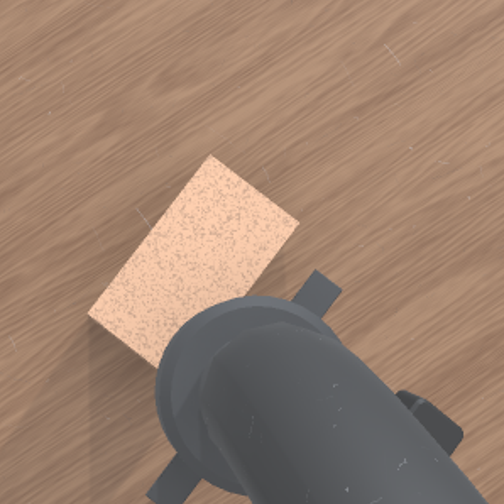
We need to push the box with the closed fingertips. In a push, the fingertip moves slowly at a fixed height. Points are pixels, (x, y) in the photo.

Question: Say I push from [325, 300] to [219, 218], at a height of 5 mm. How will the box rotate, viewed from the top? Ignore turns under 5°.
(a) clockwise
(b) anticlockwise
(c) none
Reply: b
